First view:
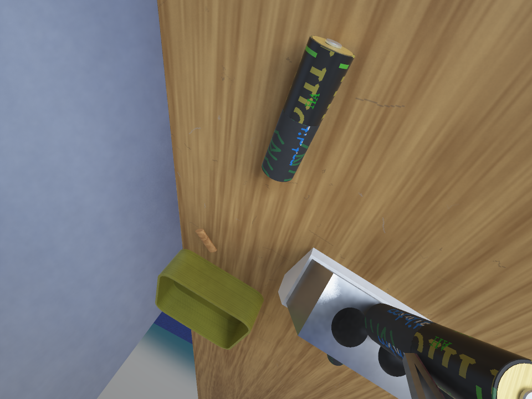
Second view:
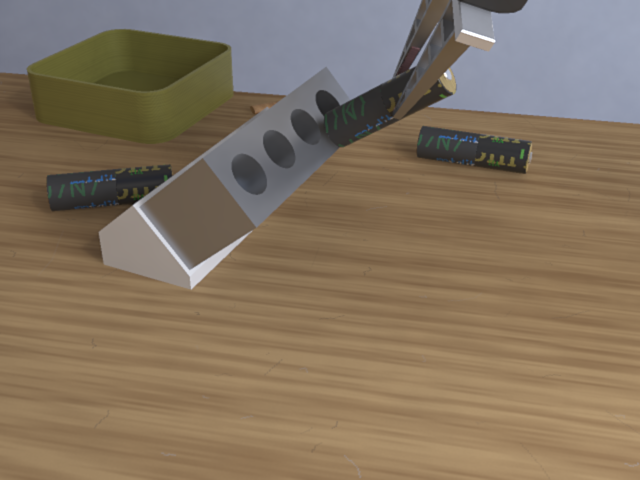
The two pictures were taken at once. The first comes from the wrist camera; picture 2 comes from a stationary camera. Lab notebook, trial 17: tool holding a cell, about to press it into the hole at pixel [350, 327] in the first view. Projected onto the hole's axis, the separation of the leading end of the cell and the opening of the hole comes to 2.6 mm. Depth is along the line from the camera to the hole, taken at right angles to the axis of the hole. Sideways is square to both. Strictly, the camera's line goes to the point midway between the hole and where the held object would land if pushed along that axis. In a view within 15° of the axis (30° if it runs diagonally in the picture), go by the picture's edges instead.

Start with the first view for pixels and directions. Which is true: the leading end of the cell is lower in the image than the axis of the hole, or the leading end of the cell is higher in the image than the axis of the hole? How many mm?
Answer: Higher, 13.8 mm
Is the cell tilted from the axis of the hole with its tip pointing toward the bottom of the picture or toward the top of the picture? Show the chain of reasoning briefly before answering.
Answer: Tip at (382, 323)
50 mm back along its center line: (463, 367)
If it were straight, that would be at (460, 386)
The difference has a component of 16.5 px toward the top of the picture
At about 2.91 px/mm, that's 16.5 / 2.91 = 5.7 mm
Its tail end leans asin(5.7 / 50) = 7° that way, so its tip points toward the bottom of the picture
Final answer: Down
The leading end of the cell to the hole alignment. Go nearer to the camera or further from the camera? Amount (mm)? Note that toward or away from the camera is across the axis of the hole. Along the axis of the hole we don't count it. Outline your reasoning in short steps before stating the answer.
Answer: The first view: tip at (382, 323), hole at (350, 327)
The second view: tip at (335, 129), hole at (329, 106)
Let g be the gap along the axis, d the offset away from the first view's camera, and s the offset downward in the first view
s ≈ -13.8 mm
In the first view it looks 9.3 mm out along the axis: 0.5 g + 0.86 d + 0.08 s = 9.3
In the second view it looks -4.4 mm out along the axis: 0.85 g - 0.52 d + 0.08 s = -4.4
Solving: g = 2.6 mm, d = 10.6 mm
Final answer: Nearer, 10.6 mm
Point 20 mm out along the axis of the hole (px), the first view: (366, 346)
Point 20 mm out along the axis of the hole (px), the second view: (355, 88)
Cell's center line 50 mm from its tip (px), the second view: (412, 91)
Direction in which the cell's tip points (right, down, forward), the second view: [-0.77, 0.31, 0.56]
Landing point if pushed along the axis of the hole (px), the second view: (332, 132)
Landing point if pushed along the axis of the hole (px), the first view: (380, 321)
